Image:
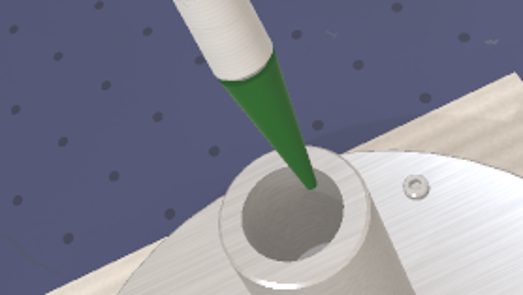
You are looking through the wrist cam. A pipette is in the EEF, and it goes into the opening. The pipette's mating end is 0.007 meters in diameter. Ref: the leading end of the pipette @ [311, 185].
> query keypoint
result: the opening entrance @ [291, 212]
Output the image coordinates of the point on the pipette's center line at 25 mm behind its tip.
[219, 15]
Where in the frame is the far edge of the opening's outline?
[271, 172]
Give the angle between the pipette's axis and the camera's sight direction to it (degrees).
51 degrees
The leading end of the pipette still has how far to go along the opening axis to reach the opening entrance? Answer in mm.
1.5 mm
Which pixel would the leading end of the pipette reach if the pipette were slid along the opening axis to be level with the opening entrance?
[315, 191]
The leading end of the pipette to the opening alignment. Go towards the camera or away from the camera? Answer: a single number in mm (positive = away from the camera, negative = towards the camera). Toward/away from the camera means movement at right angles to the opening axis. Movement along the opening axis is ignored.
-0.9
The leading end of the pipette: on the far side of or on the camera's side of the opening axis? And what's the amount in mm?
Far side, 0.9 mm
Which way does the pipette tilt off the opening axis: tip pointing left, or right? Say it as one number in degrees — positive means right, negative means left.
+1
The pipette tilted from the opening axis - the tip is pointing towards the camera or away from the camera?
Towards
